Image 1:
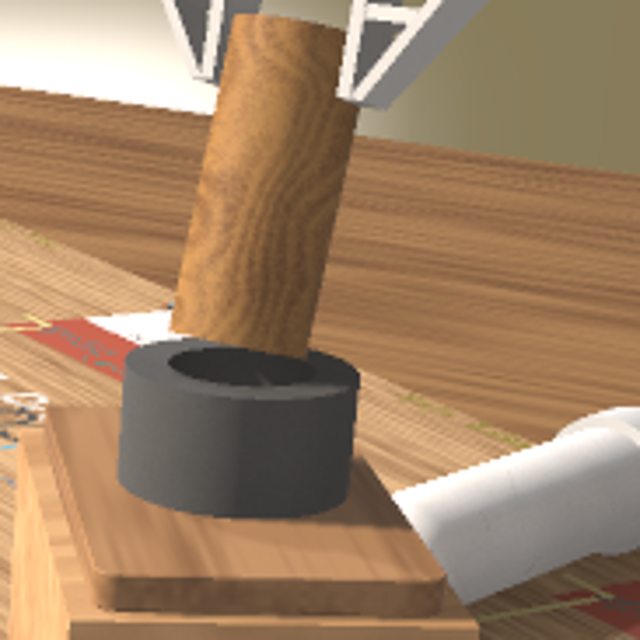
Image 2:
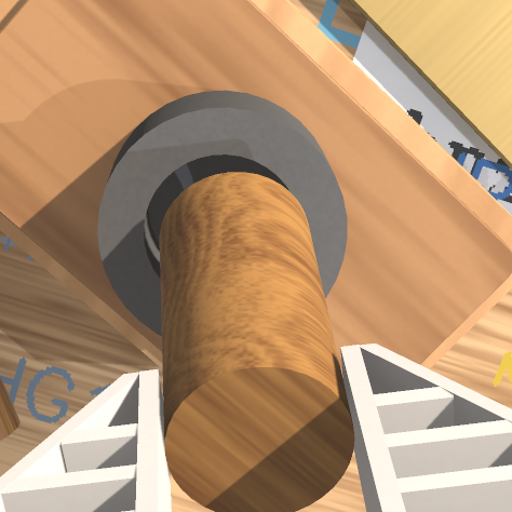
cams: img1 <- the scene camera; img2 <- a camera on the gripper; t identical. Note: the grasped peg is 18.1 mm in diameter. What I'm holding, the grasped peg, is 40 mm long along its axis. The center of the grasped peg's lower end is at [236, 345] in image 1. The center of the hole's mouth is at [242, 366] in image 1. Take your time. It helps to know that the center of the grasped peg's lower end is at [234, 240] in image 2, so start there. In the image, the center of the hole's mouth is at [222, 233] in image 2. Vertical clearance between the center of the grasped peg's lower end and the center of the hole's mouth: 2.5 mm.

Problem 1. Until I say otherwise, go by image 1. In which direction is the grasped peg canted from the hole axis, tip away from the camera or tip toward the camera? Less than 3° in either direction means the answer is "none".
toward
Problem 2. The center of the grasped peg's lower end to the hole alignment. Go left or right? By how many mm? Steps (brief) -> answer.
Tip at [236, 345], hole at [242, 366]
Gap along the axis ≈ 2.5 mm
Pushed straight in, it lands at [235, 364]
Its miss has a component of 7.5 px left
Scale that way ≈ 7.77 px/mm
Offset = 7.5 / 7.77 = 1.0 mm
Final answer: right, 1.0 mm
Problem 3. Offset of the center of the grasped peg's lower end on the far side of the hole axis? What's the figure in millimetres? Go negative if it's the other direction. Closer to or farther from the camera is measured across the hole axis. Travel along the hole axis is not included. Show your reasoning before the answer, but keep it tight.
Image 1: tip at [236, 345], hole at [242, 366]
Image 2: tip at [234, 240], hole at [222, 233]
Let g be the gap along the axis, d the offset away from image 1's camera, and s the offset to the right in image 1
s ≈ -1.0 mm
In image 1 it looks 2.7 mm out along the axis: 0.97 g + 0.25 d = 2.7
In image 2 it looks 0.9 mm out along the axis: 0.23 g + 0.81 d + 0.54 s = 0.9
Solving: g = 2.5 mm, d = 1.1 mm
Final answer: 1.1
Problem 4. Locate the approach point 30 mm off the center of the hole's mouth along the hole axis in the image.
[262, 133]
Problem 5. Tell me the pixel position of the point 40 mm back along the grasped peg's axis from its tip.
[303, 33]
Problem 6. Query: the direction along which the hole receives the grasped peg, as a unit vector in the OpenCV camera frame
[-0.05, 0.93, 0.37]
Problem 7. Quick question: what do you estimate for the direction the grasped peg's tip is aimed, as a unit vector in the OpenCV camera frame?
[-0.20, 0.97, 0.15]
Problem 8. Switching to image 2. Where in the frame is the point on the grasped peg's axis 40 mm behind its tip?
[259, 442]
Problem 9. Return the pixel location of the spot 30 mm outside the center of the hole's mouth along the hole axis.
[226, 301]
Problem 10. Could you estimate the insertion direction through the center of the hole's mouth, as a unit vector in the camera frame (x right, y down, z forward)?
[-0.01, -0.30, 0.95]
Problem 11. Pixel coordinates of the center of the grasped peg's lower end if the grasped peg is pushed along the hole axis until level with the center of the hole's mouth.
[234, 235]
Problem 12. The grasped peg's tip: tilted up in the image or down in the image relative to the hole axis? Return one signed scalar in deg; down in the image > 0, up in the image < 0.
-15
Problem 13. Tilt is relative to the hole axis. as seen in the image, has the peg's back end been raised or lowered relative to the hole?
it's been lowered.
